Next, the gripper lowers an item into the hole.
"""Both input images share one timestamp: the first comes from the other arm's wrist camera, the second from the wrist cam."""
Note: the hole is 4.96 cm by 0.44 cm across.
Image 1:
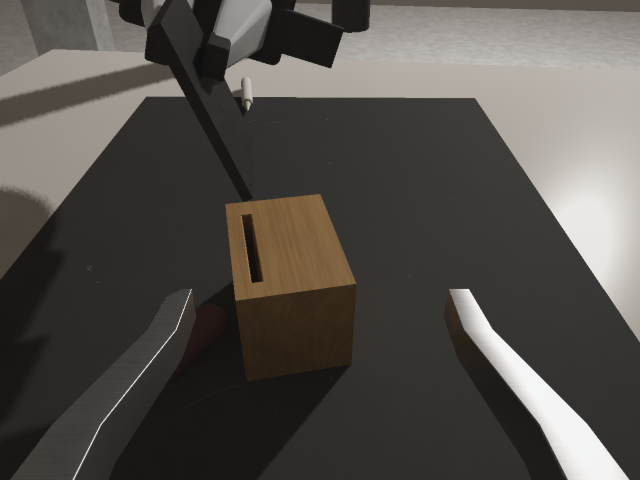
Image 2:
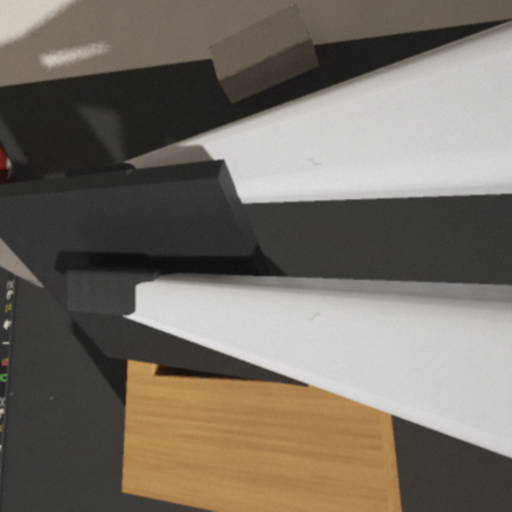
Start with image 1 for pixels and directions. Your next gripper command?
Swing the item's tail end 19.4 deg right, pivoting on its leading end. Turn it 6.2 deg counterclockwise, as seen from its tail end. Shift the item 2.2 mm left and 3.0 mm closer to the camera. Then slide it straight in.
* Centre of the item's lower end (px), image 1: [248, 167]
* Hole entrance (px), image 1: [251, 245]
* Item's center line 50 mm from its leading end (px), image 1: [188, 49]
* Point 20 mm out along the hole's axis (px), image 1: [247, 207]
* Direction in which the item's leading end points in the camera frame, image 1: [0.32, 0.72, 0.61]
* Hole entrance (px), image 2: [230, 371]
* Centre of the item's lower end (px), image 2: [197, 363]
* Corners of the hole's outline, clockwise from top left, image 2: [154, 360], [323, 367], [324, 383], [153, 374]
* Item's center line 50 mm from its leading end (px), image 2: [111, 238]
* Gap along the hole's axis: 37.1 mm
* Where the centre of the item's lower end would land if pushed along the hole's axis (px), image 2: [240, 379]
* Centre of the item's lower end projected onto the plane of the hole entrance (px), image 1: [255, 240]
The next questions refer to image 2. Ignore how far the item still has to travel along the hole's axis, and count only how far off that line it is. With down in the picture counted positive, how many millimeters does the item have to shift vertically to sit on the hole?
-1.3 mm
